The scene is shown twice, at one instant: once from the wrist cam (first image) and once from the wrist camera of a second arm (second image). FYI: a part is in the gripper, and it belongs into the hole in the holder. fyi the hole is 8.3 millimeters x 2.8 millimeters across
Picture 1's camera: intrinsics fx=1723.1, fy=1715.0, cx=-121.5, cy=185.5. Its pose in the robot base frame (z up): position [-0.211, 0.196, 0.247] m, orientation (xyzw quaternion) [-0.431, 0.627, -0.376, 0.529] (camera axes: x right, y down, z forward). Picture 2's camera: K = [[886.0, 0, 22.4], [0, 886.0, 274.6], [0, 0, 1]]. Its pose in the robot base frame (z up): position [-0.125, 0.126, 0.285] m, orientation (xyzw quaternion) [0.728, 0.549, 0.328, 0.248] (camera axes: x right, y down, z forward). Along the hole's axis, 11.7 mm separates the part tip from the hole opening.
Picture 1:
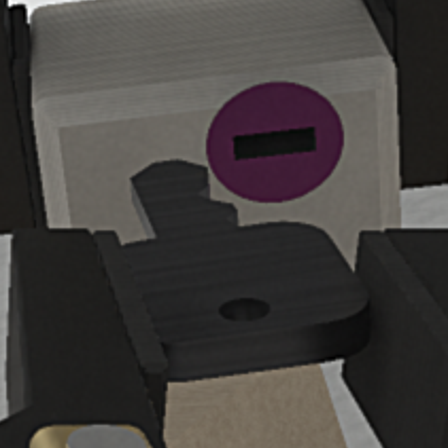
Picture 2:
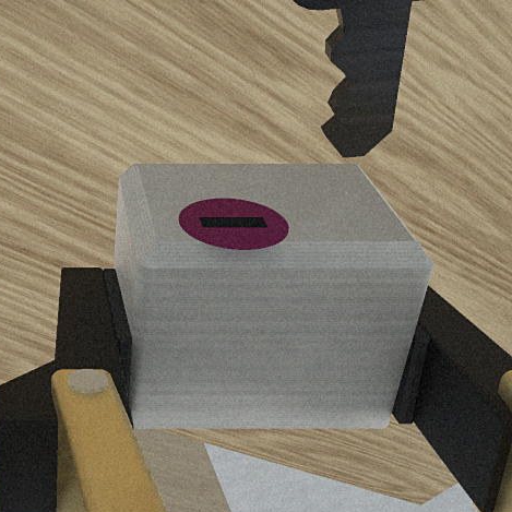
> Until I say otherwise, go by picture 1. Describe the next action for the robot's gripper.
Swing the part's back end 7° left and 4° farther from the camera, pivoting on its tip. Shift the part 11 mm right and 6 mm farther from the camera. Then slide it straight in.
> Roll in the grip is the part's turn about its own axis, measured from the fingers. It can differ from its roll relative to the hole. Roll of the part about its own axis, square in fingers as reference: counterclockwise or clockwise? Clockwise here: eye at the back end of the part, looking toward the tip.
Counterclockwise
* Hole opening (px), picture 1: [274, 143]
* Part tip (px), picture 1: [166, 172]
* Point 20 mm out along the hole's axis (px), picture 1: [304, 238]
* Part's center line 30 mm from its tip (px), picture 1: [235, 308]
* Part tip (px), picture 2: [350, 151]
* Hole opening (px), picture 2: [233, 222]
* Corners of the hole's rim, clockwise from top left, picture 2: [199, 217], [262, 217], [268, 228], [202, 228]
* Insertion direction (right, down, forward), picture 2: [0.00, 0.85, 0.52]
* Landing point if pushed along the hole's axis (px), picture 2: [332, 238]
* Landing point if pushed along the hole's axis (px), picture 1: [157, 120]
